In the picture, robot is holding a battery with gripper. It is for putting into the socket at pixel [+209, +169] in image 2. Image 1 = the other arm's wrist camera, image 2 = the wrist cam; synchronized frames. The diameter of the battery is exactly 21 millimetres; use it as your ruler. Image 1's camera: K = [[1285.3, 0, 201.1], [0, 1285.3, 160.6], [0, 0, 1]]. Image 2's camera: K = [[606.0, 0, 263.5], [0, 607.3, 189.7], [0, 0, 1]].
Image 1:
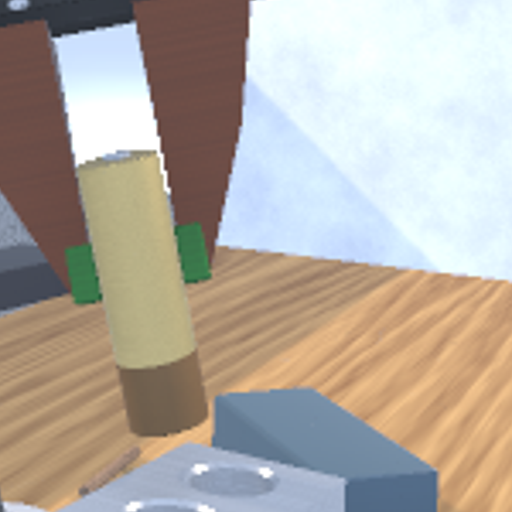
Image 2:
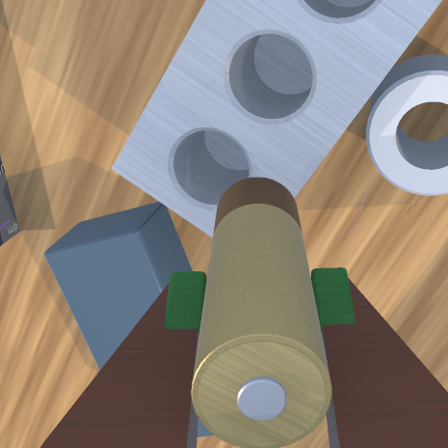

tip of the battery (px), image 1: (169, 421)
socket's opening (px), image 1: (232, 479)
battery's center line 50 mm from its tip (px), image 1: (132, 235)
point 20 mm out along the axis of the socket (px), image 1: (235, 402)
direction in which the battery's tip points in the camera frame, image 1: [0.18, 0.97, 0.16]
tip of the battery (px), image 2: (257, 215)
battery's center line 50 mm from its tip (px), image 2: (259, 321)
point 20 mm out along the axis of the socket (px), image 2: (186, 196)
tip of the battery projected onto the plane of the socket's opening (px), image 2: (266, 197)
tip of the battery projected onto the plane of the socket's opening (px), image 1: (167, 468)

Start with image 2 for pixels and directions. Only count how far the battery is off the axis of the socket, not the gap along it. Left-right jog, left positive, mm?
16.2 mm

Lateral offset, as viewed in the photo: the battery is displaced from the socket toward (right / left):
Right

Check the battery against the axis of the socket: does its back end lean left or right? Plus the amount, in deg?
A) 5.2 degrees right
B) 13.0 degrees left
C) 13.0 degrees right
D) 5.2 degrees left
C

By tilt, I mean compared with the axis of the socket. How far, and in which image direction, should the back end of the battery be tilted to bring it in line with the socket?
13.0° to the left

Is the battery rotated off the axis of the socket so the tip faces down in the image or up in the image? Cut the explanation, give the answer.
down

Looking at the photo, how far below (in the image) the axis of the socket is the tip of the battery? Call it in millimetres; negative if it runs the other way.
6.8

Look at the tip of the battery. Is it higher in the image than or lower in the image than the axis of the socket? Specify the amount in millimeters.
lower, 6.8 mm
